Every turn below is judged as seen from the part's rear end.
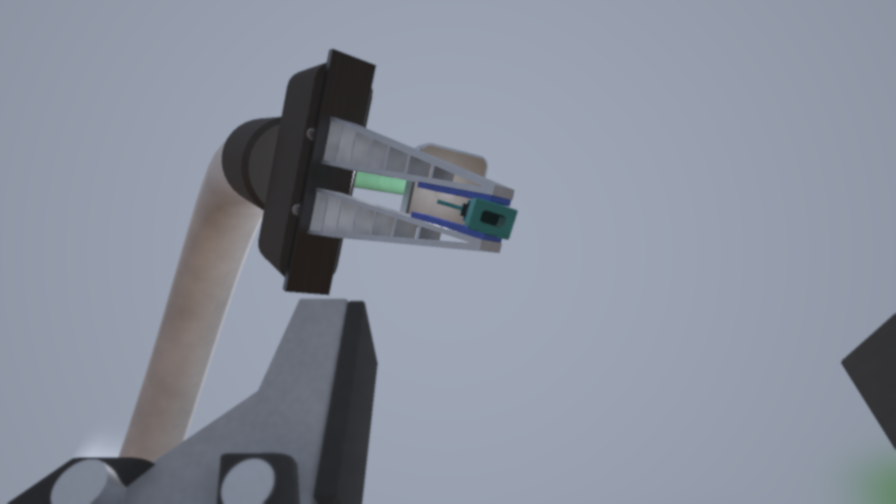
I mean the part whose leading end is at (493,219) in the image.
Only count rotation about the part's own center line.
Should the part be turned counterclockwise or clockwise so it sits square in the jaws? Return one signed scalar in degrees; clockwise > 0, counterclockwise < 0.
4
